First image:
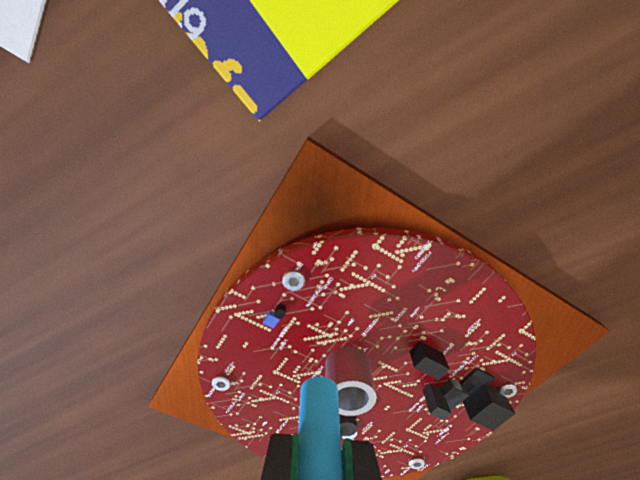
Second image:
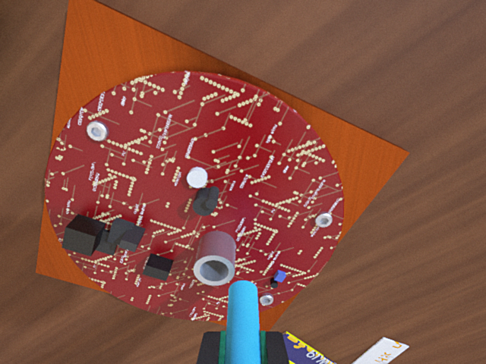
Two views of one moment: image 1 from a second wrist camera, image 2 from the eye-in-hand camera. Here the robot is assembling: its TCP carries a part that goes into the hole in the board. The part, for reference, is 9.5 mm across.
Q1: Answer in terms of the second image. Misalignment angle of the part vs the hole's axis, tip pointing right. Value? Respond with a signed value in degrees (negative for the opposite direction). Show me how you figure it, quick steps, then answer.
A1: Tip at (242, 288)
20 mm back along its center line: (242, 348)
If it were straight, that would be at (242, 348)
The difference has a component of 0.0 px left
At about 3.67 px/mm, that's 0.0 / 3.67 = 0.0 mm
Its back end leans asin(0.0 / 20) = 0° that way
So: 0

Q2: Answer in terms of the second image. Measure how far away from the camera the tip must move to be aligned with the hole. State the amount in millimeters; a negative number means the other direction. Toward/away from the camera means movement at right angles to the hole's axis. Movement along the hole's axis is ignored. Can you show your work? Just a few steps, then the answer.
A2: The second image: tip at (242, 288), hole at (214, 271)
The first image: tip at (319, 386), hole at (351, 399)
Let g be the gap along the axis, d the offset away from the second image's camera, and s the offset to the right in the second image
s ≈ 10.0 mm
In the second image it looks 4.5 mm out along the axis: 0.72 g + 0.69 d - 0.05 s = 4.5
In the first image it looks -3.4 mm out along the axis: 0.78 g - 0.59 d - 0.19 s = -3.4
Solving: g = 2.0 mm, d = 5.2 mm
So: -5.2

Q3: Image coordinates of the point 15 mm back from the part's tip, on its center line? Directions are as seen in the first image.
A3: (319, 442)

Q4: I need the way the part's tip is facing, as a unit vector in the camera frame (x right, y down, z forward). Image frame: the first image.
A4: [0.00, -0.46, 0.89]

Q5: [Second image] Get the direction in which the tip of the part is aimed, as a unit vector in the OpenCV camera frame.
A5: [0.00, -0.47, 0.88]

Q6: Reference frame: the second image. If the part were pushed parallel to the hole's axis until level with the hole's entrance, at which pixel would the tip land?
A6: (242, 283)

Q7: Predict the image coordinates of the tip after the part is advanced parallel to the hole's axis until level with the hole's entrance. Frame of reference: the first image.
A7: (319, 380)
